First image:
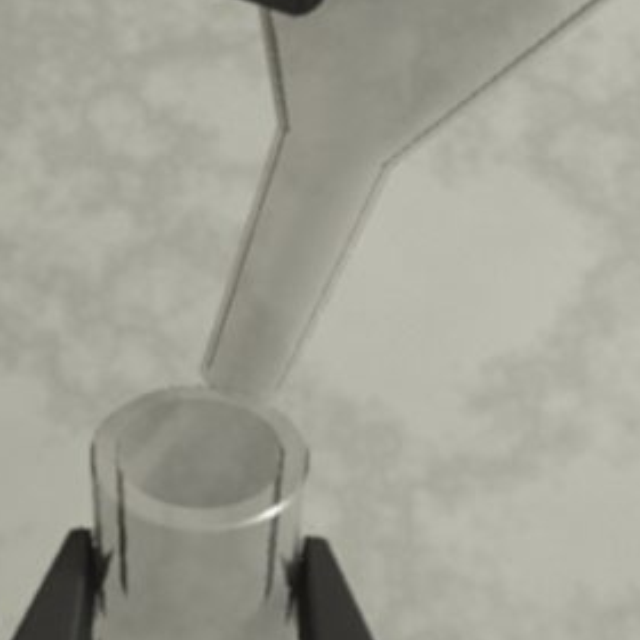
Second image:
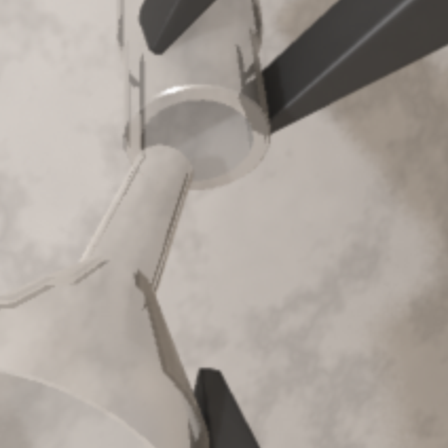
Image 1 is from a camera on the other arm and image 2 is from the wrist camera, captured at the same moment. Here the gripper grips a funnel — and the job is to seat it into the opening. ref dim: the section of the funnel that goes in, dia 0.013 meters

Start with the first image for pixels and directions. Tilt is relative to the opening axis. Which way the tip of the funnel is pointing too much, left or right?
It points too much to the left.
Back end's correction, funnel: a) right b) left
b
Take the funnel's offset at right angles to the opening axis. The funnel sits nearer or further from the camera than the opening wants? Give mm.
Further, 3.9 mm.
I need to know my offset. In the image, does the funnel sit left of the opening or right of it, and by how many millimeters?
Right of it, 4.6 mm
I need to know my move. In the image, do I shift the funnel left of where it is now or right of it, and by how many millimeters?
Left of it, 4.6 mm
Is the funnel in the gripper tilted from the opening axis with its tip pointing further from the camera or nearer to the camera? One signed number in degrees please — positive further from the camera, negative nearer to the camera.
-7
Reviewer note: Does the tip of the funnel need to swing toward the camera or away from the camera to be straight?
The tip needs to swing 7° away from the camera.
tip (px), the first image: (241, 382)
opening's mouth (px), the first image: (199, 449)
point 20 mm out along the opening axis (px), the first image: (203, 310)
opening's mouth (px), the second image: (196, 141)
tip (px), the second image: (164, 169)
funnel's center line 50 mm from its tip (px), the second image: (71, 385)
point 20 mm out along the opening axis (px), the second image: (202, 224)
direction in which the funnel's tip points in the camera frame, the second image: [0.35, -0.60, 0.72]
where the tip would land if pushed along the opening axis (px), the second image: (163, 139)
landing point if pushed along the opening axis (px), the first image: (238, 431)
